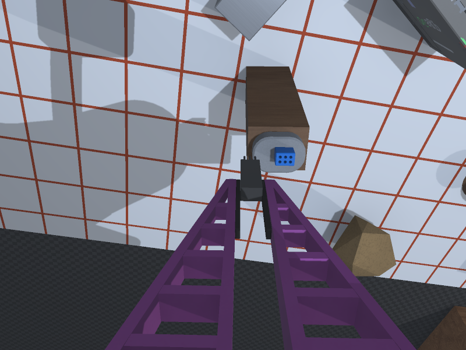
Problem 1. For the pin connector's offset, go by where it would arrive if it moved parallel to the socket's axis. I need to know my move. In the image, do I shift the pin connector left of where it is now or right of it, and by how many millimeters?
Right of it, 16.8 mm
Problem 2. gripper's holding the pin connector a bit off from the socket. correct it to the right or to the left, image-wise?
to the right
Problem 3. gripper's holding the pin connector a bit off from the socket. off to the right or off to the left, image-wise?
to the left
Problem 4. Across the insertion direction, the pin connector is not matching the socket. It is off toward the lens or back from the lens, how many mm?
Toward the lens, 4.1 mm.
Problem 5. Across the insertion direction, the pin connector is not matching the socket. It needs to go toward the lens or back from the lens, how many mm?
Back from the lens, 4.1 mm.
